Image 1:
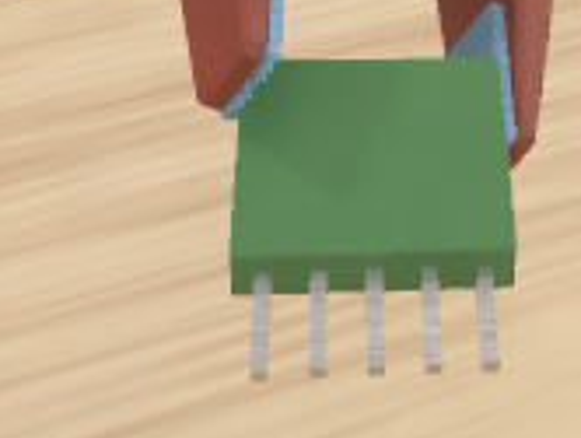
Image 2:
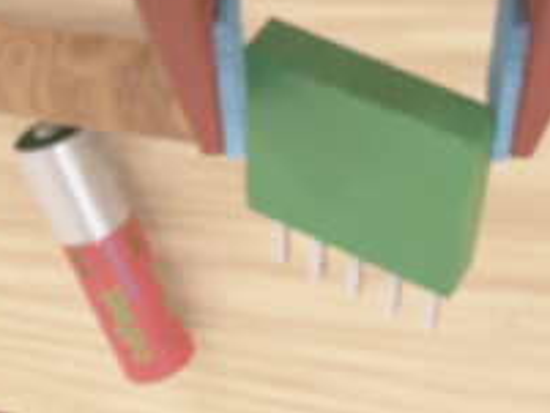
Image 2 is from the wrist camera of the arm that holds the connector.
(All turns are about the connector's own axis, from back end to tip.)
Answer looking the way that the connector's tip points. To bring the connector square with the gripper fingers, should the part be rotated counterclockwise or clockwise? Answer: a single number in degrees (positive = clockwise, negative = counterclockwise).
-28

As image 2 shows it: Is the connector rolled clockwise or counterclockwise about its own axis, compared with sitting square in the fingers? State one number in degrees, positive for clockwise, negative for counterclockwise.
28

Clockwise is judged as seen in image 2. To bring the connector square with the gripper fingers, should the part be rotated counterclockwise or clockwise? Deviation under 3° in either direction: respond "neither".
counterclockwise
